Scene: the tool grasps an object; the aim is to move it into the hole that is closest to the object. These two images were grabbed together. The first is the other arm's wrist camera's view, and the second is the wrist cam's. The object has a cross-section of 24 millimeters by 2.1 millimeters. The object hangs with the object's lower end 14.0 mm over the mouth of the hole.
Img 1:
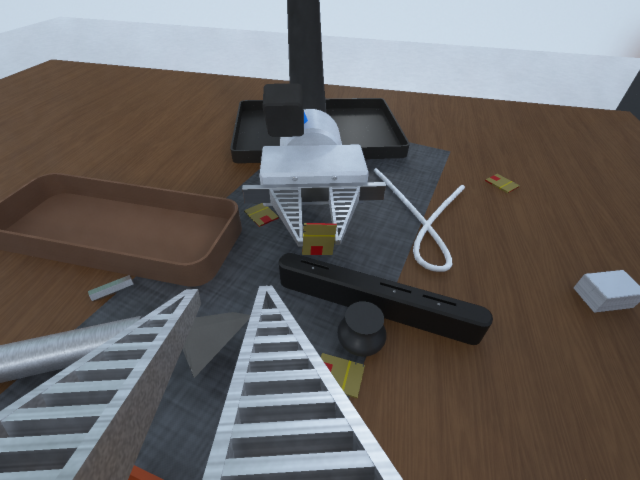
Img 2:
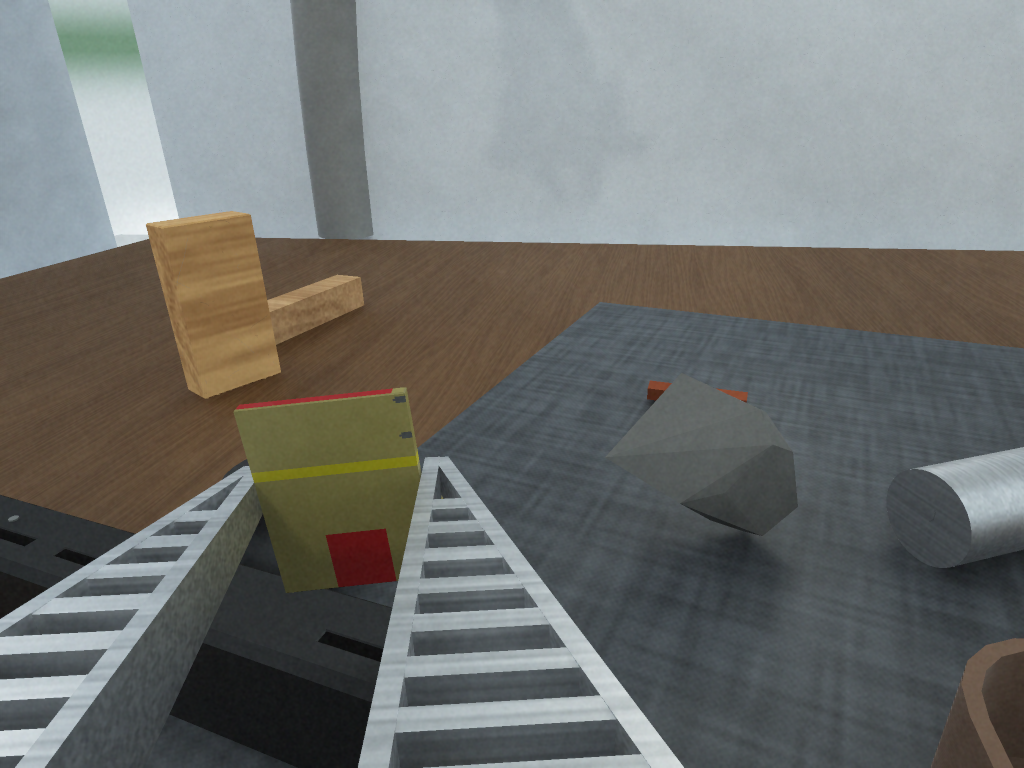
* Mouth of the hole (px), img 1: (314, 264)
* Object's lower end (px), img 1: (317, 254)
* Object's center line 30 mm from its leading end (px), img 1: (320, 225)
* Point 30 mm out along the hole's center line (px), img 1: (315, 237)
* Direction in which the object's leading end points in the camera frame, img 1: [-0.09, 0.71, 0.70]
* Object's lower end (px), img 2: (363, 581)
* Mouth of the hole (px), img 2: (382, 654)
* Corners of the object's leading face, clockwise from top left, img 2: (290, 584), (438, 569), (437, 577), (286, 593)
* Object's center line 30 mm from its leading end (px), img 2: (323, 411)
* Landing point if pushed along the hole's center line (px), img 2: (373, 646)
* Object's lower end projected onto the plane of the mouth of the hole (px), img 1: (317, 266)

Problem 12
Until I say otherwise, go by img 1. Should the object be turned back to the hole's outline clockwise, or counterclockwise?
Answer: clockwise

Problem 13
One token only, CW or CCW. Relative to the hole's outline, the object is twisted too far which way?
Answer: CCW

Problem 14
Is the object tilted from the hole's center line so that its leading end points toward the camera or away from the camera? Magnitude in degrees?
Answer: Away, 2°

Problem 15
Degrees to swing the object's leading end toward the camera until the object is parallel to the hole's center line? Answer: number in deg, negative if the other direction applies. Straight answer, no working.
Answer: +2

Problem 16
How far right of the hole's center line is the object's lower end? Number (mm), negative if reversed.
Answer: +1.8

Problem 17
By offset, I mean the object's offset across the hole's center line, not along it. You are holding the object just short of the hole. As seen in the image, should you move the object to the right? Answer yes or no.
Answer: No

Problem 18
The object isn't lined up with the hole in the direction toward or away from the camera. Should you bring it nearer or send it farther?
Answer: Farther

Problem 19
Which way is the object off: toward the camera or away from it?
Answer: Toward the camera, 1.7 mm.

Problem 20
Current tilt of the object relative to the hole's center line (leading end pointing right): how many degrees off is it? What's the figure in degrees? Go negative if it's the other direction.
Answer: -4

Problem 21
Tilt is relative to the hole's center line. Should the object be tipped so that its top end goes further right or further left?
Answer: left

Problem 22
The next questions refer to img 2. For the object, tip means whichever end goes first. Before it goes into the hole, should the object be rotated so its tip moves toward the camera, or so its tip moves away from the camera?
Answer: It should be rotated so its tip moves away from the camera.

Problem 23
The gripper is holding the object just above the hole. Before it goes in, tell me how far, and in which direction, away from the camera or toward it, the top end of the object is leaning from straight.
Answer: 3 degrees, away from the camera
